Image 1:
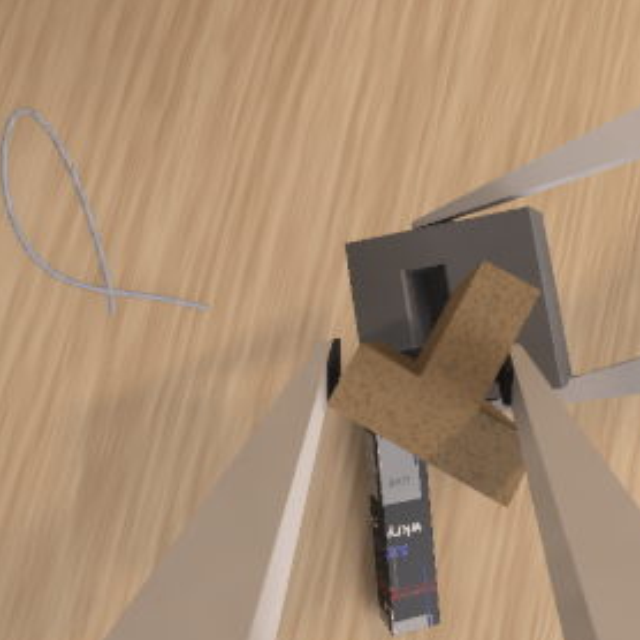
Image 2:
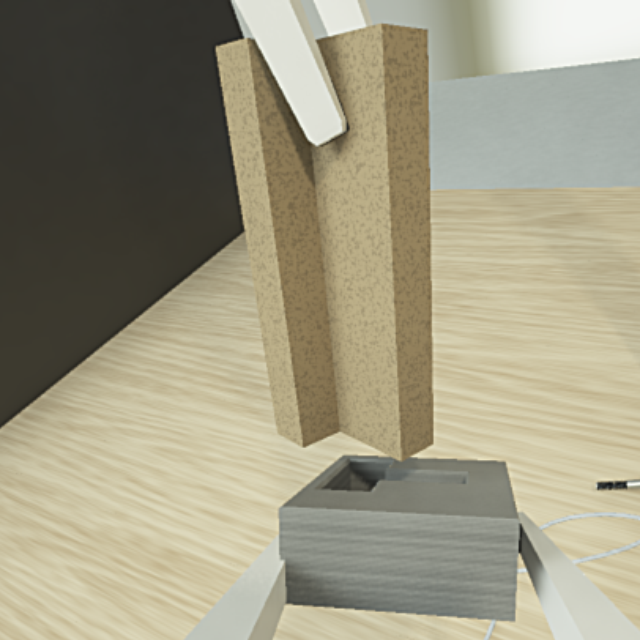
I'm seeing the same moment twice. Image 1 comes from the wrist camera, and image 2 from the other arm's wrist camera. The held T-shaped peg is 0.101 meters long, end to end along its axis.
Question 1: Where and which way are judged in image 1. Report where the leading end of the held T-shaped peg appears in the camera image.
[443, 352]
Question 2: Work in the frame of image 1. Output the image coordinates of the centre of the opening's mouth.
[432, 328]
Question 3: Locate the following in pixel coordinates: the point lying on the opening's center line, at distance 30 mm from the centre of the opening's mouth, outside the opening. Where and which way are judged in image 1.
[404, 331]
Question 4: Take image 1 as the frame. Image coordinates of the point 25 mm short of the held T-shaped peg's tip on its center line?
[447, 354]
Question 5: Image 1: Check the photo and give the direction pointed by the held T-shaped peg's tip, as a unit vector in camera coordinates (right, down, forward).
[-0.01, 0.15, 0.99]
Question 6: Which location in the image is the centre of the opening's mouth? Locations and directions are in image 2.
[400, 474]
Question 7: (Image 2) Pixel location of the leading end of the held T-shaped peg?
[370, 430]
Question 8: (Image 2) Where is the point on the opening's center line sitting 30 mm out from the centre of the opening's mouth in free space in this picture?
[401, 382]
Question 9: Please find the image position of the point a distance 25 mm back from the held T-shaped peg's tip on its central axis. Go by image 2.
[364, 354]
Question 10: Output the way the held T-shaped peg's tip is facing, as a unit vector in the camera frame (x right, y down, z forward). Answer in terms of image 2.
[0.04, 0.89, 0.46]
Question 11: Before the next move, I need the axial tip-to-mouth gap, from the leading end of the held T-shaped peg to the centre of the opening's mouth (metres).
0.0153
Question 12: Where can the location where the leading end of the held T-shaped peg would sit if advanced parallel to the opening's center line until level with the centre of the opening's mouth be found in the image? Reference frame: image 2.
[370, 478]
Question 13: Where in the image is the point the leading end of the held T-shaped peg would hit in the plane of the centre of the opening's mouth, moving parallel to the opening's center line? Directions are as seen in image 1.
[456, 349]
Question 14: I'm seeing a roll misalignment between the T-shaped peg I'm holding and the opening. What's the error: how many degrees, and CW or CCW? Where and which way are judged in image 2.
38° CW
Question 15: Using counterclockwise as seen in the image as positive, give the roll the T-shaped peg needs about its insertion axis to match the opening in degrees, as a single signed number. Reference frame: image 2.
38
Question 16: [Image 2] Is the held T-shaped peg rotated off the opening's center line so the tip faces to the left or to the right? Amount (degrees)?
3 deg right
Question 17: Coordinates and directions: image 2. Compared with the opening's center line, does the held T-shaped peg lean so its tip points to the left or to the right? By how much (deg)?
3 deg right
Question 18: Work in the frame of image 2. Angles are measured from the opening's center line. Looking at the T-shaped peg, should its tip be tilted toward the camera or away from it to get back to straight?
toward
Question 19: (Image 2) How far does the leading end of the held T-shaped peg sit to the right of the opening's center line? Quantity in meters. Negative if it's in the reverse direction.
-0.0096
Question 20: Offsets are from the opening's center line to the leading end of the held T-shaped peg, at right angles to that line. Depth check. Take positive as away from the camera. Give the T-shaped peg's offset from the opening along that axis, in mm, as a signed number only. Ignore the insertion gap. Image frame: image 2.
-5.6
